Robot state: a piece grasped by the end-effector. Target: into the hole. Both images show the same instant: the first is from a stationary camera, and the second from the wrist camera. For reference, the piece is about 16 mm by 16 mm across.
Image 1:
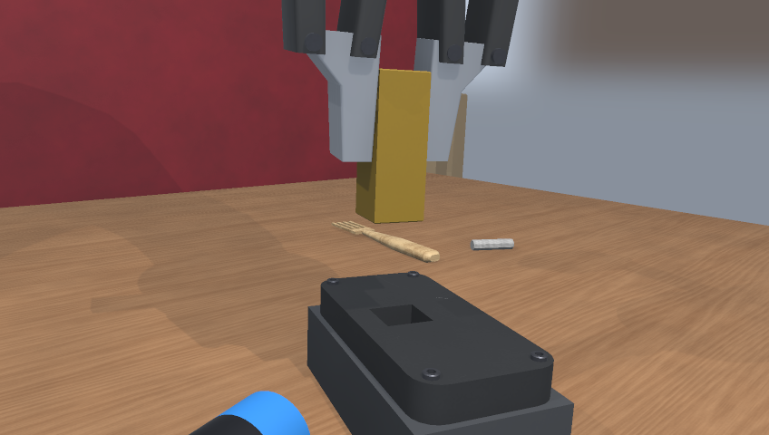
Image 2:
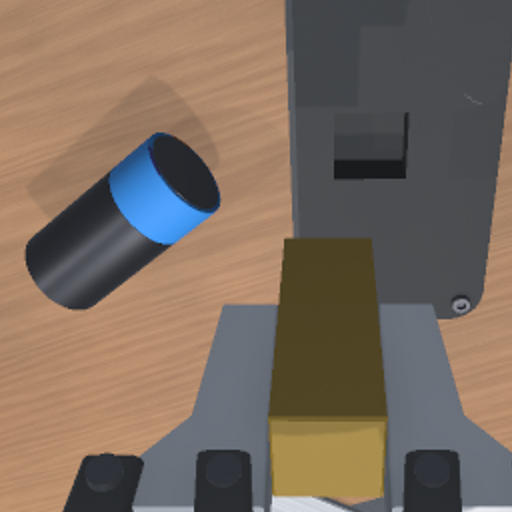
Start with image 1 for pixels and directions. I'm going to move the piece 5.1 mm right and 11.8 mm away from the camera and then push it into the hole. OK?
Yes. It's already straight, so go ahead.
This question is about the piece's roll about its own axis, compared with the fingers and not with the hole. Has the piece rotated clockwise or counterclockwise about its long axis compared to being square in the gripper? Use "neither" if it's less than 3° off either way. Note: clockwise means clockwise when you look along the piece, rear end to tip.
neither
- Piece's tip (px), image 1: (388, 217)
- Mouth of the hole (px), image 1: (400, 314)
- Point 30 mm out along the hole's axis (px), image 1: (404, 228)
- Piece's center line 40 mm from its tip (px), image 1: (394, 84)
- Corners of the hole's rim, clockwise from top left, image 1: (369, 309), (411, 304), (433, 320), (387, 326)
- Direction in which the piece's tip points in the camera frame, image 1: [-0.04, 0.98, 0.19]
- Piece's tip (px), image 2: (328, 272)
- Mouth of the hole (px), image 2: (370, 146)
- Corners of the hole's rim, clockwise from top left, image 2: (334, 113), (409, 112), (405, 178), (334, 179)
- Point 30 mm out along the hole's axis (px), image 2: (378, 217)
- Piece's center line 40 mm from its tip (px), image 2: (327, 437)
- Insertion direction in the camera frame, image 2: [0.00, -0.51, 0.86]
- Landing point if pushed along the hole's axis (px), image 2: (328, 180)
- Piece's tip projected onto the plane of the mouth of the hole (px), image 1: (384, 327)
